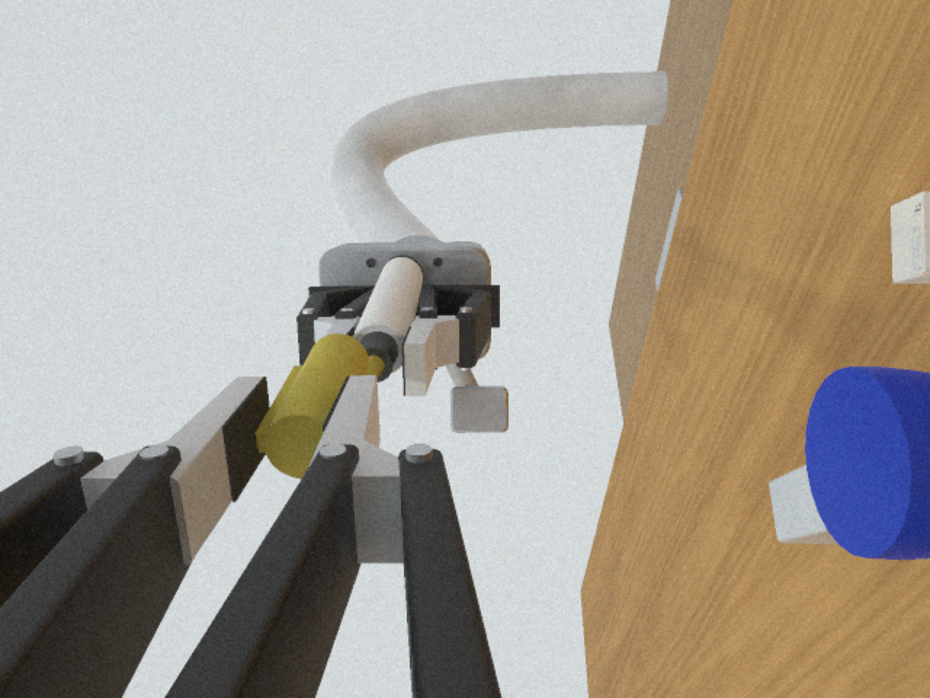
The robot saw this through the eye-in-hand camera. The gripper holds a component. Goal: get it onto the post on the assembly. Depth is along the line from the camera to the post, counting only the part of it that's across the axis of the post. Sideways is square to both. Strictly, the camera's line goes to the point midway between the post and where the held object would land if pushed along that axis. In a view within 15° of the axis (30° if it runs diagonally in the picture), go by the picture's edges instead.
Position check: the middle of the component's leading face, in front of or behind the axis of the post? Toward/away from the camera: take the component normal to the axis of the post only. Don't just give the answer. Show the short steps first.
Leading end at [339, 359], post at [369, 376]
Gap along the axis ≈ 8.9 mm
Pushed straight on, it lands at [344, 348]
Its miss has a component of 17.5 px toward the viewer
Scale that way ≈ 2.88 px/mm
Offset = 17.5 / 2.88 = 6.1 mm
Answer: in front

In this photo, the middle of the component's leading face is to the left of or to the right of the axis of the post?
left

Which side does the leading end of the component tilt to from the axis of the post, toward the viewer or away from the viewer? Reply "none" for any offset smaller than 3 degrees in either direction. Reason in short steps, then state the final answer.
Leading end at [339, 359]
30 mm back along its center line: [318, 410]
If it were straight, that would be at [318, 406]
The difference has a component of 3.2 px away from the viewer
At about 3.45 px/mm, that's 3.2 / 3.45 = 0.9 mm
Its tail end leans asin(0.9 / 30) = 2° that way, so its leading end points toward the viewer
Answer: none

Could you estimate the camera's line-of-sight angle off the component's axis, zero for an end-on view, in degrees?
28 degrees

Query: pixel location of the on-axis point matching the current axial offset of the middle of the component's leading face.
[365, 388]
